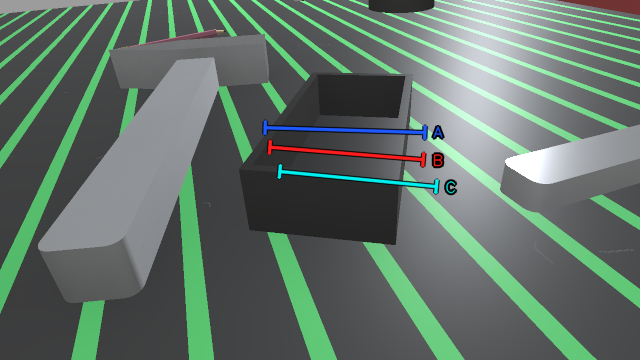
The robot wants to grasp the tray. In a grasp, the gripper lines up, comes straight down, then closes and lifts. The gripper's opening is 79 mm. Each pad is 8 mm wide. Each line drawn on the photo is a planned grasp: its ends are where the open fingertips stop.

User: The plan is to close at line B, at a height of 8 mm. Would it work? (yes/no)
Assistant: yes
